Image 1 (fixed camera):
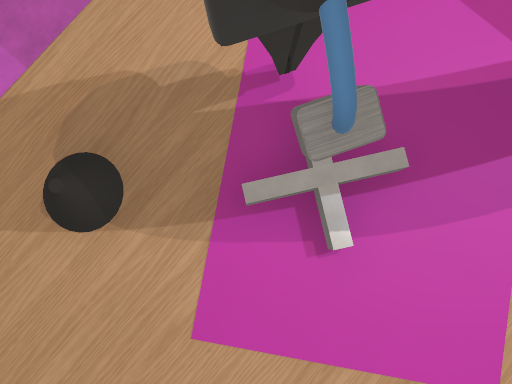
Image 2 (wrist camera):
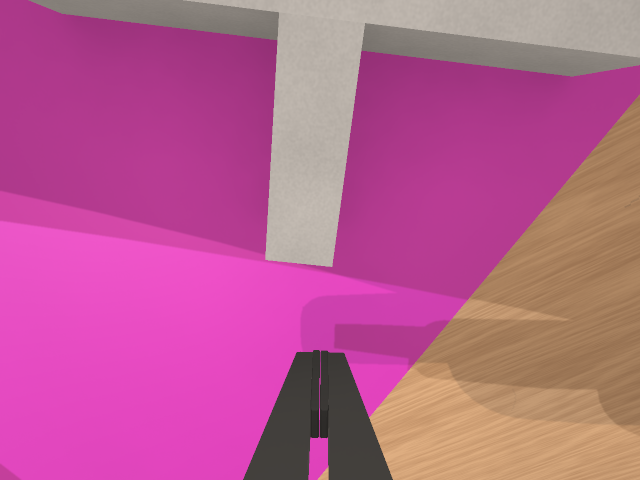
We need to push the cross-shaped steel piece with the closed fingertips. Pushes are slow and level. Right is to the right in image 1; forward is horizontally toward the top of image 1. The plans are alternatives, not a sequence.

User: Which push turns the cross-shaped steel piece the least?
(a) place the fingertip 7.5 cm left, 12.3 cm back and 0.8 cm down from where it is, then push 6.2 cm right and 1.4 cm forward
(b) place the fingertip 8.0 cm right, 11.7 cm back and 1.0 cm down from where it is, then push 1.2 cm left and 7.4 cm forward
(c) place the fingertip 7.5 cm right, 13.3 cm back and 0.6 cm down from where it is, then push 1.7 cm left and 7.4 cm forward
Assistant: (a)

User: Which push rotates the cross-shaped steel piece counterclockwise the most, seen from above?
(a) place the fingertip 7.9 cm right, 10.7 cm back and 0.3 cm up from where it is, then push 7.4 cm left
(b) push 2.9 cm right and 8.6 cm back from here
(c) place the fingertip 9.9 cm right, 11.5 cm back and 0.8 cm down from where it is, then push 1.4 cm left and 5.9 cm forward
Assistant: (c)

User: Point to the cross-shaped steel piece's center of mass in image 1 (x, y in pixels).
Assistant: [323, 177]

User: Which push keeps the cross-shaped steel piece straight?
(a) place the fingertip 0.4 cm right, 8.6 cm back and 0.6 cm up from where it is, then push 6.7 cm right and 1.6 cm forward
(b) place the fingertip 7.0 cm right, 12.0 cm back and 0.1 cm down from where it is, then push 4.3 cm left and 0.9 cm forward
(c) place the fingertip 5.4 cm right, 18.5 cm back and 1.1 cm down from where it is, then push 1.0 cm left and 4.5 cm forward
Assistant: (c)

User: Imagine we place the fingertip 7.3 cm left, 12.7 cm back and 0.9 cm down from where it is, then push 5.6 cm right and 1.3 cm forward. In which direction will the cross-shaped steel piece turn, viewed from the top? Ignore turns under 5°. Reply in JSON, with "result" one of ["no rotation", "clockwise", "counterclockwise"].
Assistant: {"result": "no rotation"}

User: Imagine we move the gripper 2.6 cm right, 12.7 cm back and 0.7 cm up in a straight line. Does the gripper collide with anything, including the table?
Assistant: Yes
